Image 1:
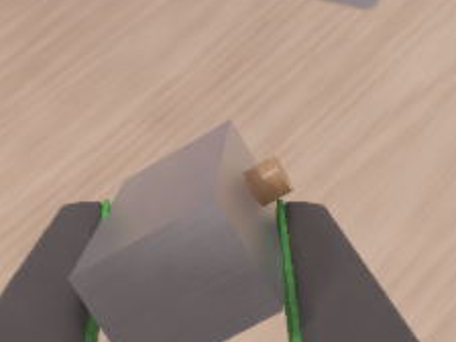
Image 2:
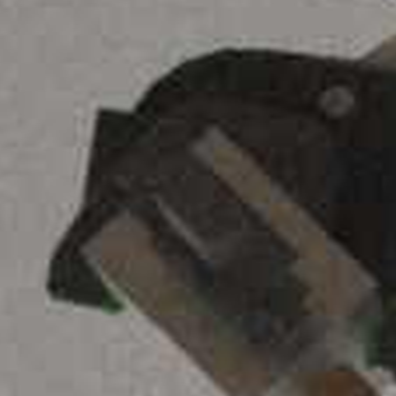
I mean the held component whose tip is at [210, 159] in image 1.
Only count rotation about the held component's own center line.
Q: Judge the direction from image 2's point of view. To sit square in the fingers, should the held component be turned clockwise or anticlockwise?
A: Anticlockwise
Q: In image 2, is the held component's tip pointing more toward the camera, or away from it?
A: Toward
